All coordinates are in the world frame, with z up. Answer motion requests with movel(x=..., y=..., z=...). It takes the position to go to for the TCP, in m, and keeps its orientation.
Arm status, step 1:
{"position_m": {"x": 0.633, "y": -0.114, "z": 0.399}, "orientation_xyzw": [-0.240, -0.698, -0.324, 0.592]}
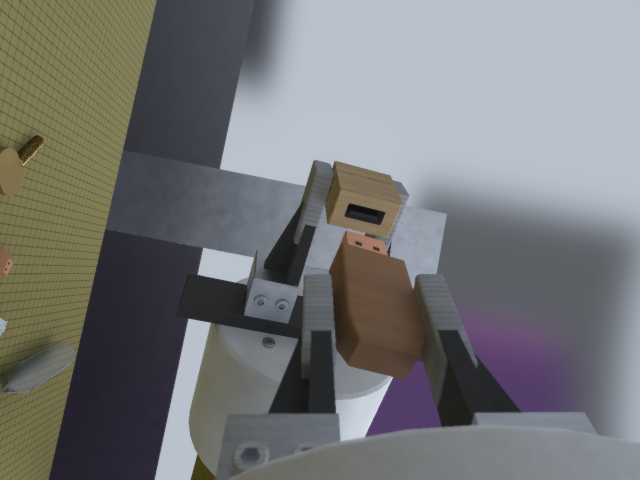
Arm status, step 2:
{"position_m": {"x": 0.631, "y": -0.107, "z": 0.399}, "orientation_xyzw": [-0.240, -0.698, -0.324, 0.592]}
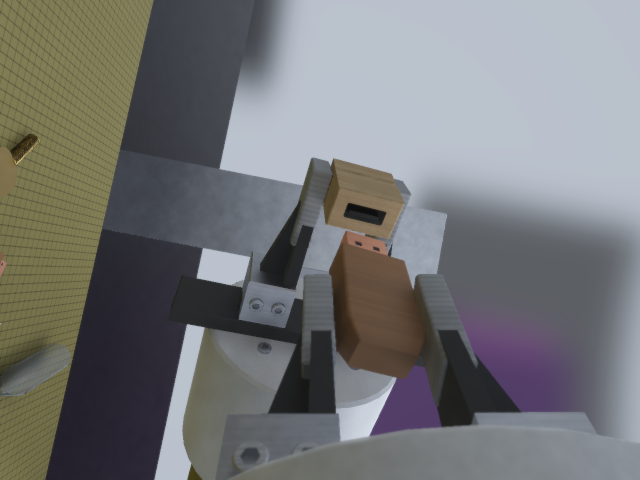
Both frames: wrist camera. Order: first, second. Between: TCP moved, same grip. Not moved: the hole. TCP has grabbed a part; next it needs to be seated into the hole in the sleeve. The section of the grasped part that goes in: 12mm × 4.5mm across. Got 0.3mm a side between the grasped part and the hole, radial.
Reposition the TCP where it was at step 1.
movel(x=0.633, y=-0.114, z=0.399)
